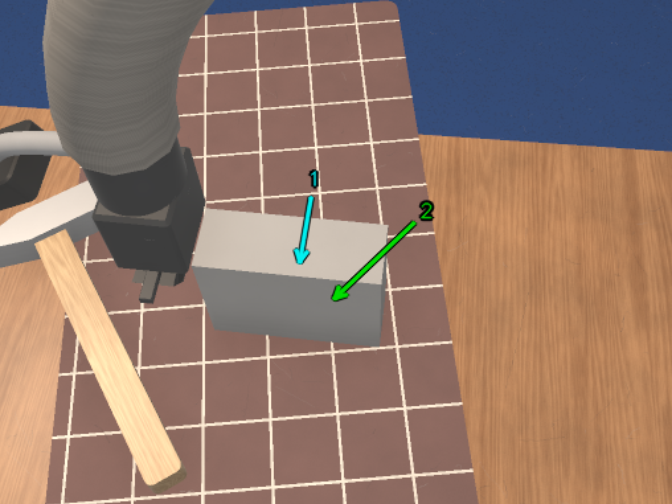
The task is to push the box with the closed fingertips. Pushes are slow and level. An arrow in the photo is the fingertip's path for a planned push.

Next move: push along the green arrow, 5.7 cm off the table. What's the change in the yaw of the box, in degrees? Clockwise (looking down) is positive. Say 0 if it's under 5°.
37
